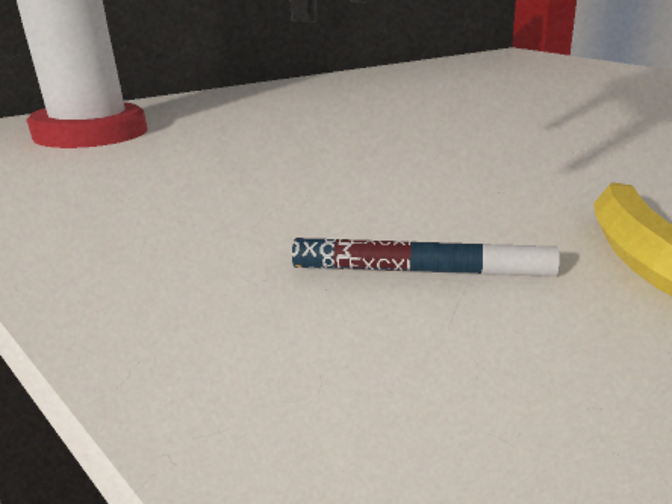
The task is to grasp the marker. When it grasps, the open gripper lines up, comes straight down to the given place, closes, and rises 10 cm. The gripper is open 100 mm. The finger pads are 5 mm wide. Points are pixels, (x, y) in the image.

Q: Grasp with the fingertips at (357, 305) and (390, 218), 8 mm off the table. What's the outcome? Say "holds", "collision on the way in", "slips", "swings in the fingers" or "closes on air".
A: holds
